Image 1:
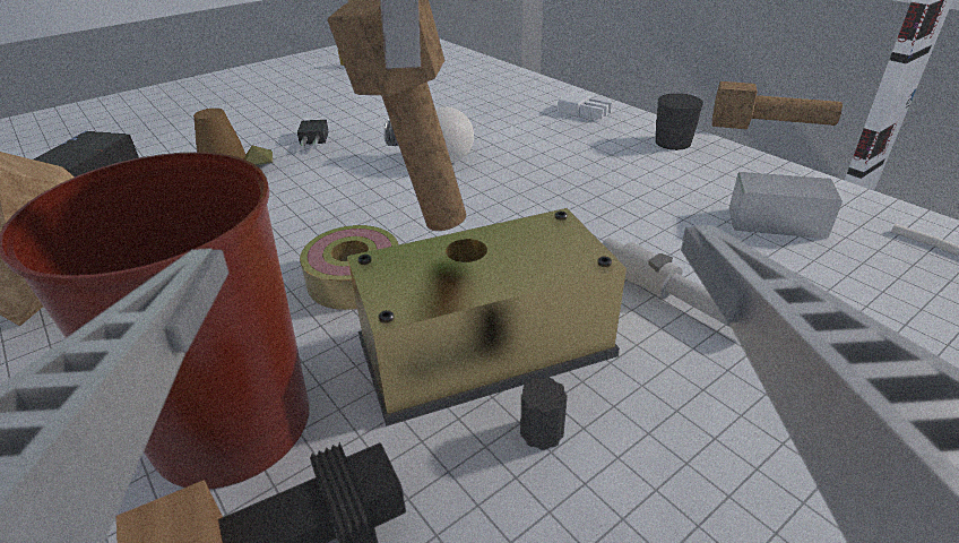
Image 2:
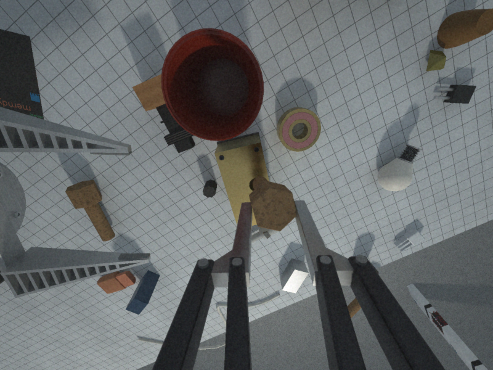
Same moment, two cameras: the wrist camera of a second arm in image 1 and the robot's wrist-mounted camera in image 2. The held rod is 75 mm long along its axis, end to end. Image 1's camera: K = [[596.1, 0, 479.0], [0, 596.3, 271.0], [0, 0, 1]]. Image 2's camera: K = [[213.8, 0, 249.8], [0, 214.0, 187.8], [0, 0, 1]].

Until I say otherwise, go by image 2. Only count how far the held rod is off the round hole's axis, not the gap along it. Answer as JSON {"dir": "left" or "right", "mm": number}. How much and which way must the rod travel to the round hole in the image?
{"dir": "left", "mm": 3.8}
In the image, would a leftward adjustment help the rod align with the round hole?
Yes
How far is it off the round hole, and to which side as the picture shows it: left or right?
3.8 mm to the right
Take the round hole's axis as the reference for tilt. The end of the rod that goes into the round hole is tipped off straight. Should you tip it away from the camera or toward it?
toward
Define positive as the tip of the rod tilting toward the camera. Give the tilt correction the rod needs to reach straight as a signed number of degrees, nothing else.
12
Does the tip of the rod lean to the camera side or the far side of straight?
It leans to the far side, by 12°.
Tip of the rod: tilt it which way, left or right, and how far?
4° to the right
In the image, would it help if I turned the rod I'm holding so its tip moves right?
Yes
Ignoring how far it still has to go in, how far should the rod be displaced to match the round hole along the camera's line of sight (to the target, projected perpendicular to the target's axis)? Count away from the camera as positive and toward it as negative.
+5.8 mm
